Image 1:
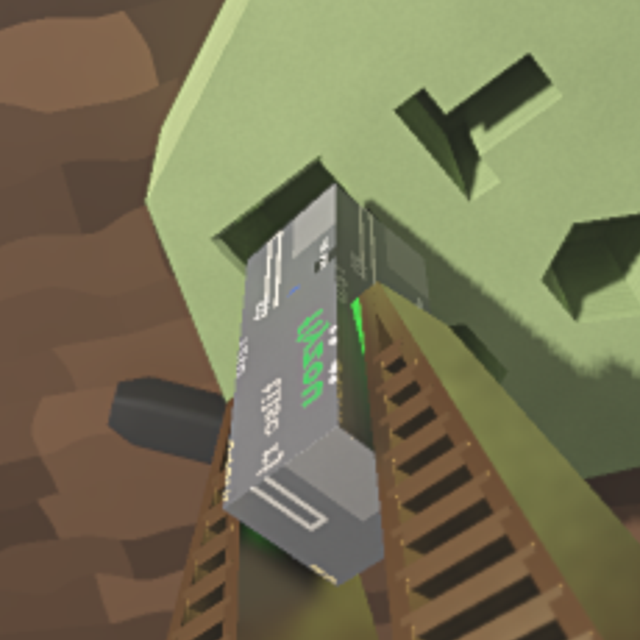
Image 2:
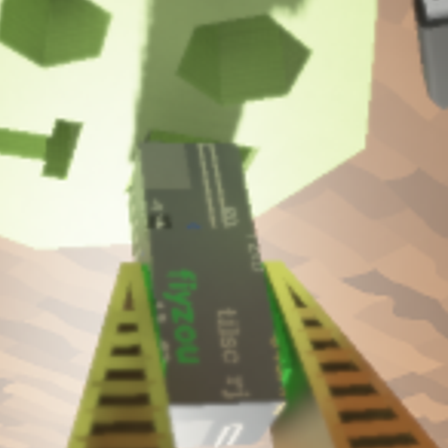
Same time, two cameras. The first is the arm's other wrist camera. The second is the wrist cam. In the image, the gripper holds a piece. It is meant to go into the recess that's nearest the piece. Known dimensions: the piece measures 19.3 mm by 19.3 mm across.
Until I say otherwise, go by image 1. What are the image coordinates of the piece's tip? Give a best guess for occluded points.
(334, 259)
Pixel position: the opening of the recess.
(309, 247)
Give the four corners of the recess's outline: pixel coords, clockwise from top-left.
(218, 240), (319, 162), (400, 254), (299, 324)
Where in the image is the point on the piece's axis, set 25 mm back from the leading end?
(336, 361)
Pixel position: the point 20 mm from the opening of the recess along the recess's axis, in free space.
(313, 311)
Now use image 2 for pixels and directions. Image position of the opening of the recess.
(189, 171)
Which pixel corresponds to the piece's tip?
(181, 173)
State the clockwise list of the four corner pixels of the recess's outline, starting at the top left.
(153, 132), (254, 150), (221, 206), (128, 191)
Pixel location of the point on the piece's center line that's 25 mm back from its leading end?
(196, 282)
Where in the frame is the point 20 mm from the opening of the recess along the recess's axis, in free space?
(190, 256)
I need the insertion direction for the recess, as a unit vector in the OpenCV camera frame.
[0.06, -0.86, 0.51]
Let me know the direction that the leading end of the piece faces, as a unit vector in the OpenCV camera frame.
[-0.04, -0.84, 0.54]
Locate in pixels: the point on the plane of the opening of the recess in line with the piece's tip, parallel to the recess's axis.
(180, 161)
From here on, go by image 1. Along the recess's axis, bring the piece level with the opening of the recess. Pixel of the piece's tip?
(333, 250)
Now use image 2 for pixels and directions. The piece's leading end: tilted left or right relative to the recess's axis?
left
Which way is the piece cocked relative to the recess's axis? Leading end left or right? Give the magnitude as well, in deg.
6.3° left
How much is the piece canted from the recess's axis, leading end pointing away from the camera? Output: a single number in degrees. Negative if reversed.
1.3
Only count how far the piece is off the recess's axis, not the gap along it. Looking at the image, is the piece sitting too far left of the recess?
Yes
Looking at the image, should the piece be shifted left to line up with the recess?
No
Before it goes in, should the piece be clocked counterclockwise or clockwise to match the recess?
clockwise
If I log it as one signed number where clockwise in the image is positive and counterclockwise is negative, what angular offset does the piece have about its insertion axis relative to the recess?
-7.2°
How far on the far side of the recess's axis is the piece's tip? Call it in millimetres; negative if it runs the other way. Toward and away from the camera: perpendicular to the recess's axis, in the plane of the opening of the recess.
-4
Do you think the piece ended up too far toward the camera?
Yes
